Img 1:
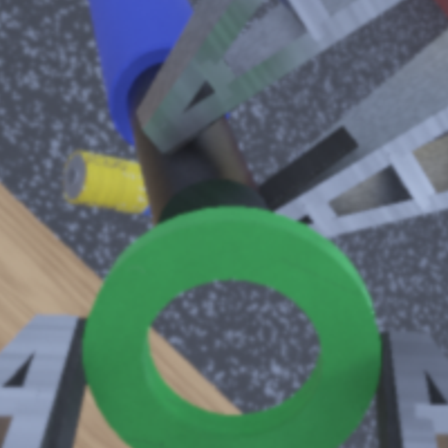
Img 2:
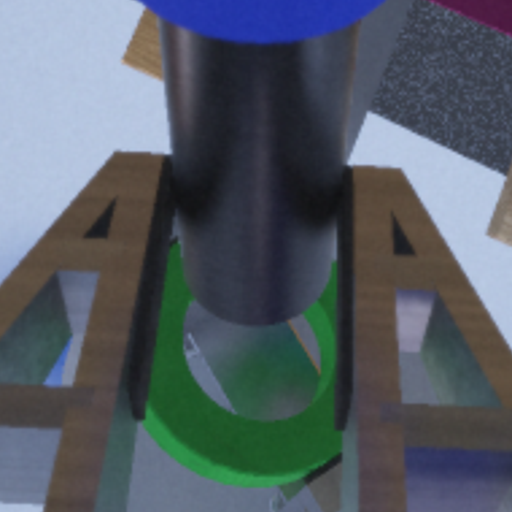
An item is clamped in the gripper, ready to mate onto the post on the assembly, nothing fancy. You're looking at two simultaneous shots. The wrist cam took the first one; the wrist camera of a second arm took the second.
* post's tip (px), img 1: [214, 230]
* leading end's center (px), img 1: [235, 341]
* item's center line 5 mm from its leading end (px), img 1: [233, 361]
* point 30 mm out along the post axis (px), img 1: [261, 369]
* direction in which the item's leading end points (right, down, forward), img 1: [-0.04, -0.40, 0.92]
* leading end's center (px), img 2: [261, 340]
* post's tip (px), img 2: [257, 259]
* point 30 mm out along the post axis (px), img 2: [256, 381]
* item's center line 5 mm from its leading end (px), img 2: [249, 354]
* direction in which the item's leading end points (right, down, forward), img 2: [0.36, -0.52, -0.77]
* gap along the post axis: 22.6 mm
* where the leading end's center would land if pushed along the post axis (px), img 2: [262, 242]
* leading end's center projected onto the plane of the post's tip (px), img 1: [204, 240]
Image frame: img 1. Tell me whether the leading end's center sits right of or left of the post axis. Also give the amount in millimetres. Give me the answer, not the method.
1.8 mm left
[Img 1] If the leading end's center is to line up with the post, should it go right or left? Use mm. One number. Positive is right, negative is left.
1.8
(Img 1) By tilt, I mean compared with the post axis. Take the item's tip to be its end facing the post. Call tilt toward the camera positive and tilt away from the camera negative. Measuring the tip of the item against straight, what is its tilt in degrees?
-15.3°
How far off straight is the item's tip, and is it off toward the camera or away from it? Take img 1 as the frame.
15.3°, away from the camera
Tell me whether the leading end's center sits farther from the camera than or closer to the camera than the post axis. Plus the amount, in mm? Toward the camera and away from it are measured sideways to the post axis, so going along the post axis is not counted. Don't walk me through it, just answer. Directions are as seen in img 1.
1.1 mm farther
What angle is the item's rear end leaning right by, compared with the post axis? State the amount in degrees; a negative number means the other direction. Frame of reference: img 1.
-10.0
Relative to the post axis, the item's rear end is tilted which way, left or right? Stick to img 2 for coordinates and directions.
left
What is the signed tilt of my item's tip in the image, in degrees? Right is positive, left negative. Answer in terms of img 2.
17.5°
